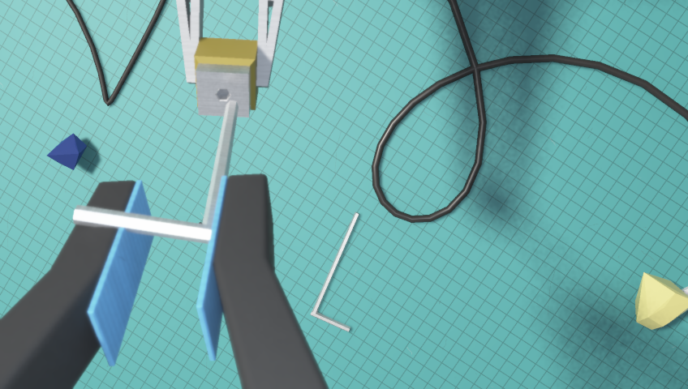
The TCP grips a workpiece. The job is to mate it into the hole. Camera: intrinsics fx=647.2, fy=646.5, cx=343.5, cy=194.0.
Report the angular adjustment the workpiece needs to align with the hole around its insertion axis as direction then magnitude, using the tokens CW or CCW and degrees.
CCW 10

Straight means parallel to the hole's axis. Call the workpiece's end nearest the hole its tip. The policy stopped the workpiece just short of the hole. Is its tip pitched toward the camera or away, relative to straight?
Its tip is pitched away from the camera.

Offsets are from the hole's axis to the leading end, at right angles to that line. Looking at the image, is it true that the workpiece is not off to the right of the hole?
No

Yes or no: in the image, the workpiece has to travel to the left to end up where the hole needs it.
Yes
